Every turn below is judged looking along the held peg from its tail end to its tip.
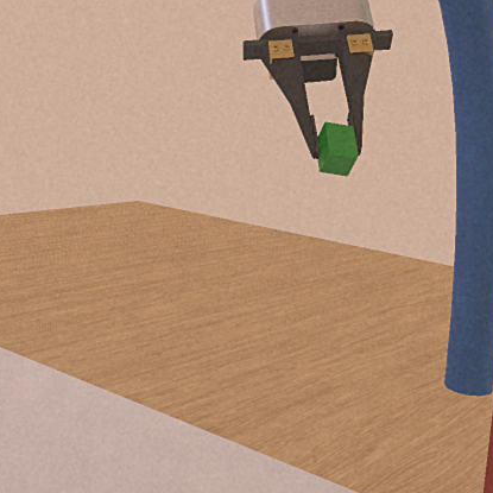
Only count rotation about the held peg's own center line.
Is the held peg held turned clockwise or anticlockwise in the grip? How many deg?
anticlockwise, 16 deg
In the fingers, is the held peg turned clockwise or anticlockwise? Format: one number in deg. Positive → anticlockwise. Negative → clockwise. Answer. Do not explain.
16
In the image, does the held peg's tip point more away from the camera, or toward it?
toward
